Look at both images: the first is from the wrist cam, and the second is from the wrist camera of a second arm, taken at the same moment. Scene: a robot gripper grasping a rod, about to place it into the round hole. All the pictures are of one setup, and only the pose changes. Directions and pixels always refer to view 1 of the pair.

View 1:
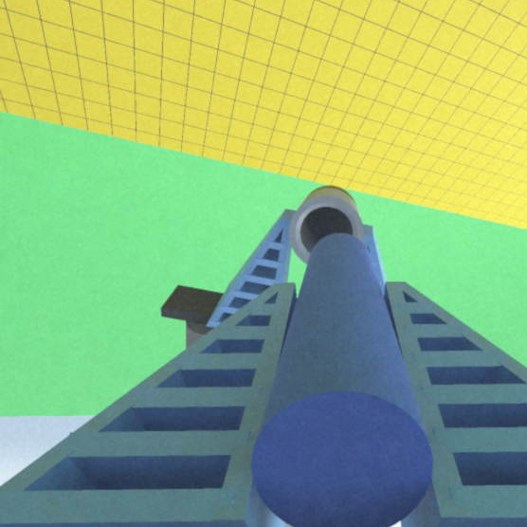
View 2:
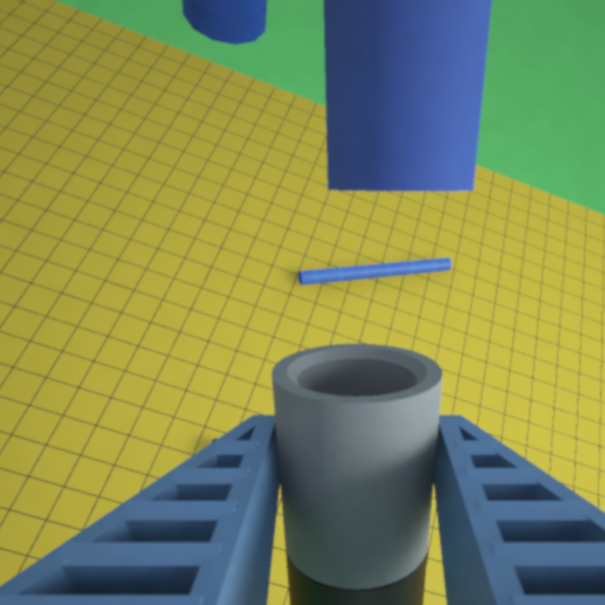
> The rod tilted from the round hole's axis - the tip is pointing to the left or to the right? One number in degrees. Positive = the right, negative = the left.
0
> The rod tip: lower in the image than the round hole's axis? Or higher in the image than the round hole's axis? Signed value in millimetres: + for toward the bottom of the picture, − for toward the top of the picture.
4.4
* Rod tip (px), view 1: x=340, y=264
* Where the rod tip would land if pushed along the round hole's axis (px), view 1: x=339, y=245

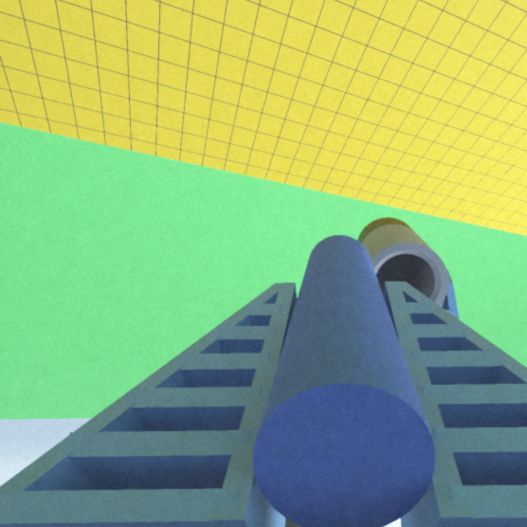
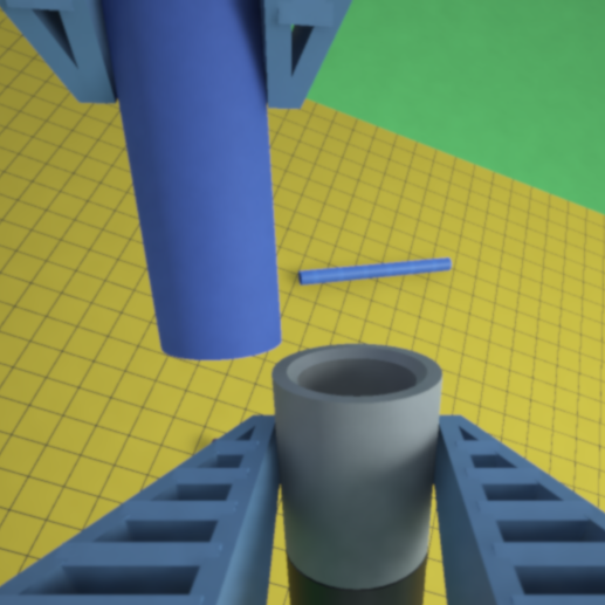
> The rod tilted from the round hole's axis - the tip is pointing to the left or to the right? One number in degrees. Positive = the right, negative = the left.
-1
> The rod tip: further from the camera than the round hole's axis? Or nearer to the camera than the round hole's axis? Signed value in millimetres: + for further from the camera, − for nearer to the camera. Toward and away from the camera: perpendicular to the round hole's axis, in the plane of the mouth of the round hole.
-13.6
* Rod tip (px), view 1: x=339, y=265
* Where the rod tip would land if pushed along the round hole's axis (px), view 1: x=339, y=262

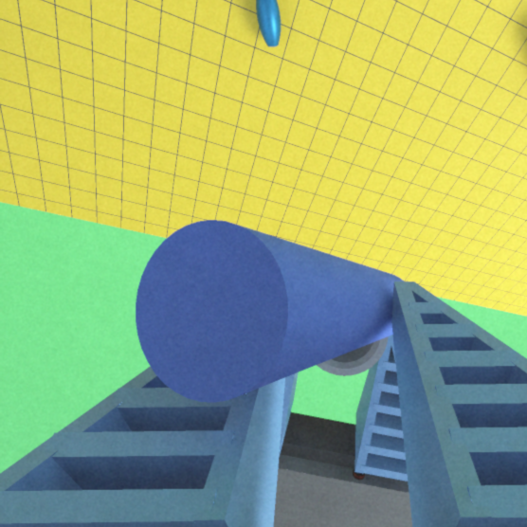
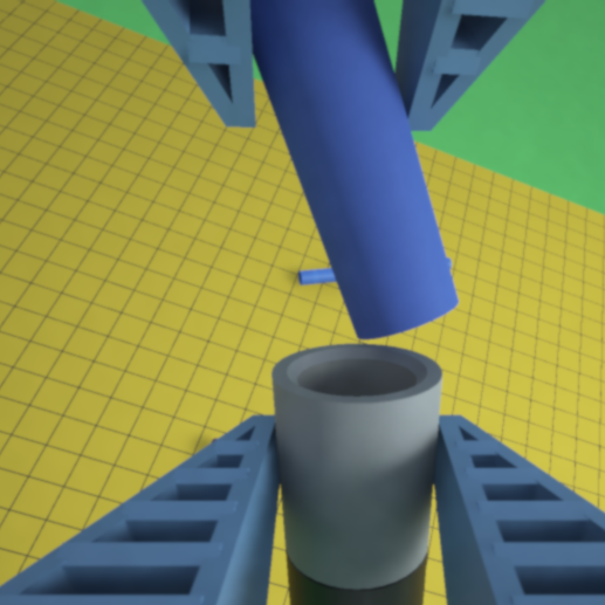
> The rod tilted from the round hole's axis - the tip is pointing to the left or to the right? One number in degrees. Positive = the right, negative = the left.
19
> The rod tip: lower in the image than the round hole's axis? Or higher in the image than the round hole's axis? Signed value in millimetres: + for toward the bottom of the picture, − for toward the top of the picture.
-10.9
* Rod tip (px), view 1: x=382, y=304
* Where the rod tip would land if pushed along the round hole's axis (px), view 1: x=380, y=301

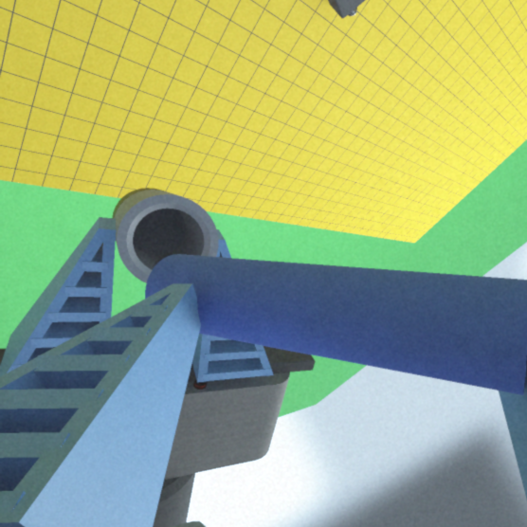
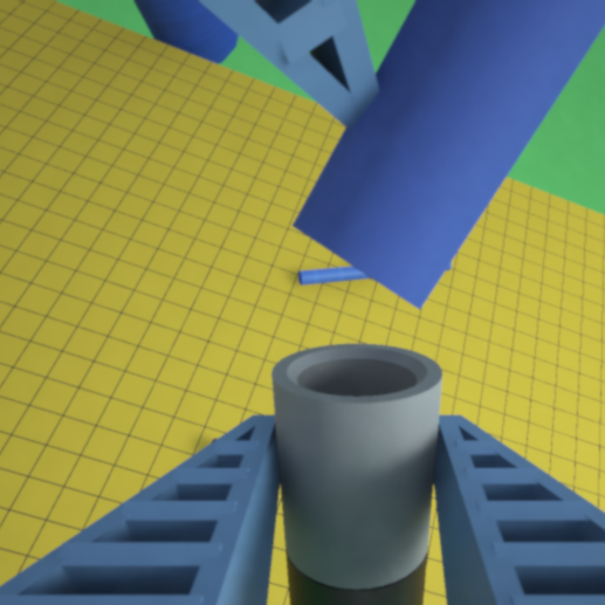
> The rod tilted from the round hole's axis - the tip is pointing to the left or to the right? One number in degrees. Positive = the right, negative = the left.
-33
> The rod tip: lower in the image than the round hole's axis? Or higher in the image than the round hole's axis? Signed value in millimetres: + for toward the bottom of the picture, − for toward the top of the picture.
10.5
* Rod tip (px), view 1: x=177, y=291
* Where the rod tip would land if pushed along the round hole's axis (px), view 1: x=168, y=276
